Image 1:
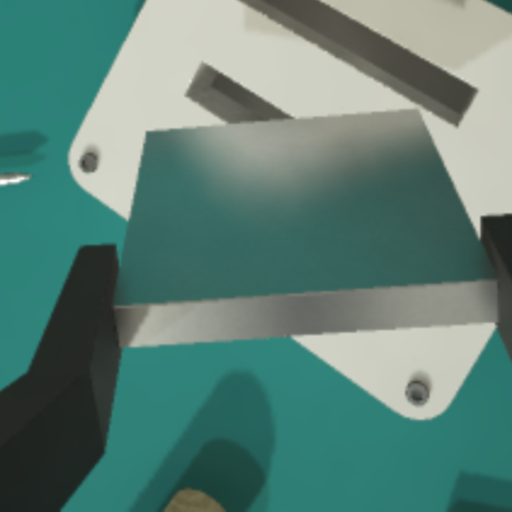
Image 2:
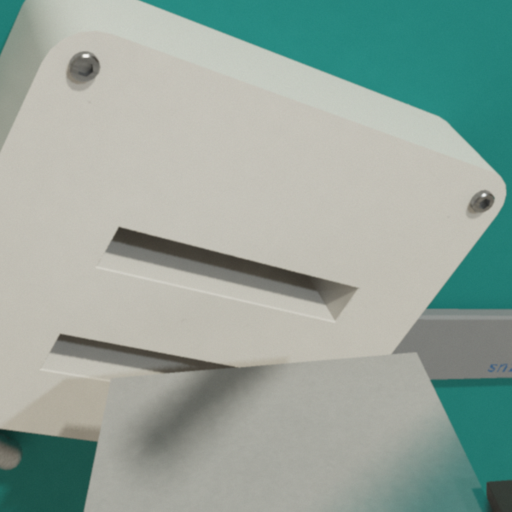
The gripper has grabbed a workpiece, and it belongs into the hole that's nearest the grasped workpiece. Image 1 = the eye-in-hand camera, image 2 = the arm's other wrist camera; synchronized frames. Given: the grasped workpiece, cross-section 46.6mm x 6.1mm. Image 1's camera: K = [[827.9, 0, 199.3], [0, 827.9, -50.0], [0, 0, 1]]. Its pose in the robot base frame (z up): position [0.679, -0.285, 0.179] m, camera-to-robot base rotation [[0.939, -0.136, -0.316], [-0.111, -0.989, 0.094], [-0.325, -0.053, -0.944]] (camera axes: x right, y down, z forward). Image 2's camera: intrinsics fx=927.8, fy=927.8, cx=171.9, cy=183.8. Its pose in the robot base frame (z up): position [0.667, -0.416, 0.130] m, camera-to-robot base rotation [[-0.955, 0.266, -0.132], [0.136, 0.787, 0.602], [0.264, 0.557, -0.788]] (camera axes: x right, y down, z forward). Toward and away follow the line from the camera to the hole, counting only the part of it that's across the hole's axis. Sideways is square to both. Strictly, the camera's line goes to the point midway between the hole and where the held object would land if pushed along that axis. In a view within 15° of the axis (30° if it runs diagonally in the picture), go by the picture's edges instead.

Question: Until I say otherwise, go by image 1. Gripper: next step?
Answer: Tilt the workpiece's rear end 15.9 degrees left and 19.4 degrees up in the image, pivoting on its leading end. Roll it 31.9 degrees clockwise, as seen from its rear end. Shift the workpiece 1.9 mm left and 4.5 mm down in the image. Then push it straight in.
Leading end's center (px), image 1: [282, 135]
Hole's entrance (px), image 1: [295, 142]
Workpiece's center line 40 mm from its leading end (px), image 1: [301, 291]
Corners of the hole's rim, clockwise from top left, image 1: [202, 60], [418, 194], [397, 231], [184, 94]
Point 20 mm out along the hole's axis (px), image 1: [270, 161]
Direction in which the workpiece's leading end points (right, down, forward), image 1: [0.03, -0.28, 0.96]
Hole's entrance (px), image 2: [236, 278]
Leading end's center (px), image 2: [263, 382]
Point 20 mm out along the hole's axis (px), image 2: [278, 363]
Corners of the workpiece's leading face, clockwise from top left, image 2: [111, 377], [416, 351], [417, 388], [116, 412]
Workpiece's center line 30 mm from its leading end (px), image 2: [278, 501]
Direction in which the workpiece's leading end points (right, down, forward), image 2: [0.03, -0.28, 0.96]
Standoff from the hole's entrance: 19.2 mm
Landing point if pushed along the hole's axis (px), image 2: [225, 300]
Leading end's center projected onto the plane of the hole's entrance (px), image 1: [304, 119]
